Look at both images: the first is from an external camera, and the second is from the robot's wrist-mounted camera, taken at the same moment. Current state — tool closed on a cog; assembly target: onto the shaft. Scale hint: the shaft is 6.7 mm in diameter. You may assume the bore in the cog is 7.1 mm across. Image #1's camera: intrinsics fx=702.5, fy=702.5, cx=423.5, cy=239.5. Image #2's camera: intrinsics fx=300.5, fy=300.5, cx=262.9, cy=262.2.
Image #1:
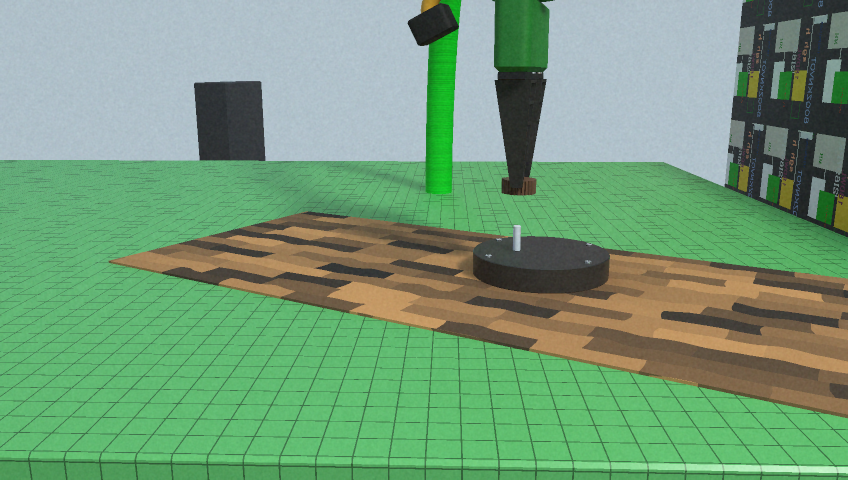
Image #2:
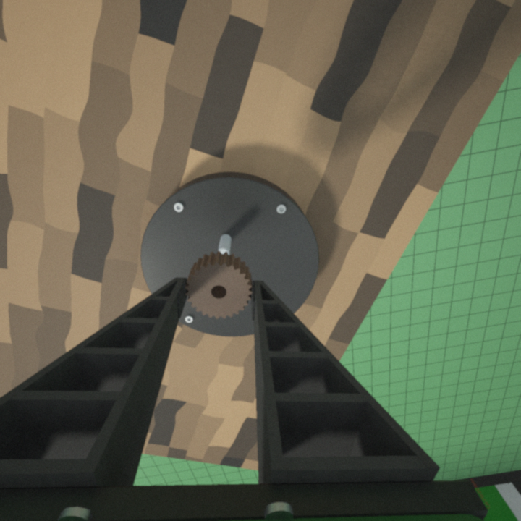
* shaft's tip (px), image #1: (517,225)
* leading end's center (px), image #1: (518,192)
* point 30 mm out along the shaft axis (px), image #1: (518,191)
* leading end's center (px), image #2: (220,278)
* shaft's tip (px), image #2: (223,253)
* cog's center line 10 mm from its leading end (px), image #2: (219,289)
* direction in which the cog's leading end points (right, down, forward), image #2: [-0.05, -0.45, 0.89]
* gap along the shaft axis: 29.1 mm
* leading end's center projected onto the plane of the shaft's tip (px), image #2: (224,254)
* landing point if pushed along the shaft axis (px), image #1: (517,225)

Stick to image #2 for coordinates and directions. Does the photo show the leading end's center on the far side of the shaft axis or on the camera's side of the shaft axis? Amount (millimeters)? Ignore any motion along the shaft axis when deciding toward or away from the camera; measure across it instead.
far side, 0.1 mm

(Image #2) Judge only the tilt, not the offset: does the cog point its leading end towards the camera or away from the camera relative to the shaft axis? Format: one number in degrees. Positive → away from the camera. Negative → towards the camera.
-0.4

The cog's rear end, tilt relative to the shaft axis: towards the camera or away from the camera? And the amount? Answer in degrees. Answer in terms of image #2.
away, 0.4°
